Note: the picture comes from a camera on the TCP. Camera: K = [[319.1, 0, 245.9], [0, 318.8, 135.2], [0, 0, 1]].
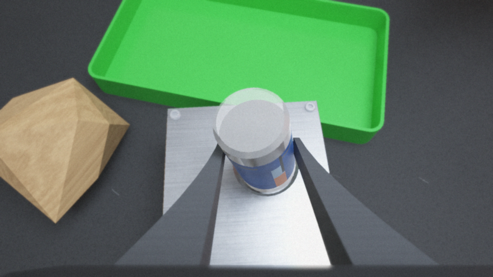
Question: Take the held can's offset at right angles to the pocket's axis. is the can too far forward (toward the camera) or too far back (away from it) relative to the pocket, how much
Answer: too far forward, 5.4 mm
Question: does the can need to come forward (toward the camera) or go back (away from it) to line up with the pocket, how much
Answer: back, 5.4 mm
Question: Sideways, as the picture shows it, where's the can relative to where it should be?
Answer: Too far right
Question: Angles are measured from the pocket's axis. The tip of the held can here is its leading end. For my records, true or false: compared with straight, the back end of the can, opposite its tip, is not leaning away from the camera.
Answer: True
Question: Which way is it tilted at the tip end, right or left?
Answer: right
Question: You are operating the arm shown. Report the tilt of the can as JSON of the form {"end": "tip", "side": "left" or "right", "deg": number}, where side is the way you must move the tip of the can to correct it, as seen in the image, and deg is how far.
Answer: {"end": "tip", "side": "left", "deg": 10}
